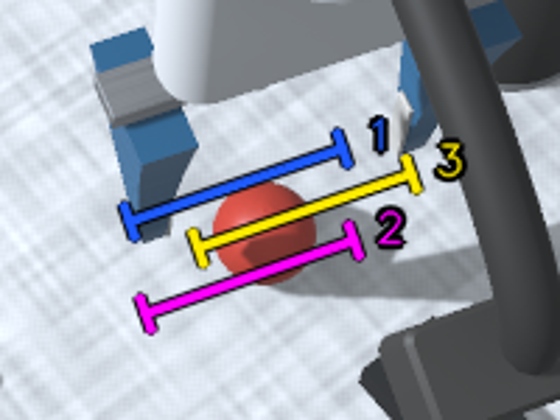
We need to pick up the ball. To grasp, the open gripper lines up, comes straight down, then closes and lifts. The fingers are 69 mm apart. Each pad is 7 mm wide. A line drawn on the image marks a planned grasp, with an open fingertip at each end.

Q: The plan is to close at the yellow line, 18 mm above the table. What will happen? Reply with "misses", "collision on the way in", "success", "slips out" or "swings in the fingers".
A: success
